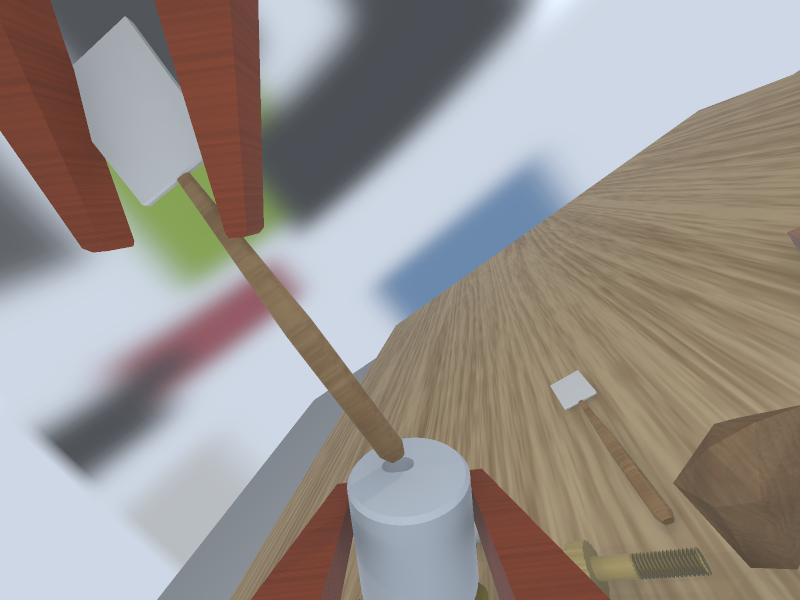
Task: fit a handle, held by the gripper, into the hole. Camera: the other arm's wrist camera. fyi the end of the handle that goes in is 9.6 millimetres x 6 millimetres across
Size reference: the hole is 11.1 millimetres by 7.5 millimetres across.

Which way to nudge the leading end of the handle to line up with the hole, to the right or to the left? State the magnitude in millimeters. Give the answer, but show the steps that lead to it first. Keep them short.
Leading end at x=397, y=457, hole at x=397, y=464
Gap along the axis ≈ 2.7 mm
Pushed straight in, it lands at x=398, y=464
Its miss has a component of 0.5 px to the right
Scale that way ≈ 2.93 px/mm
Offset = 0.5 / 2.93 = 0.2 mm
=> Left, 0.2 mm
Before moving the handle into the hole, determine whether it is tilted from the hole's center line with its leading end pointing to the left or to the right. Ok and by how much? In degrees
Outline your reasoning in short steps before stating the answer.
Leading end at x=397, y=457
50 mm back along its center line: x=308, y=340
If it were straight, that would be at x=380, y=313
The difference has a component of 75.8 px to the left
At about 3.16 px/mm, that's 75.8 / 3.16 = 24.0 mm
Its tail end leans asin(24.0 / 50) = 29° that way, so its leading end points to the right
=> Right, 29°
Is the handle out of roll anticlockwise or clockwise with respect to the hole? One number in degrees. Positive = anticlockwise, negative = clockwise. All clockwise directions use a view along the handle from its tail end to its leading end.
-3
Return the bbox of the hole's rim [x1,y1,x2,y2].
[382, 457, 413, 472]
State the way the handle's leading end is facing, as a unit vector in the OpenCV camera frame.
[0.57, 0.81, 0.13]
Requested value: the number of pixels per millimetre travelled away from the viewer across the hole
1.9
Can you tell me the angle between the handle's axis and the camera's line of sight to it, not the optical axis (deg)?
62°
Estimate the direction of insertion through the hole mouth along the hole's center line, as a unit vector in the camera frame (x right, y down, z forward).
[0.11, 0.99, 0.13]
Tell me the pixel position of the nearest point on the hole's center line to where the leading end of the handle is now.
x=397, y=457
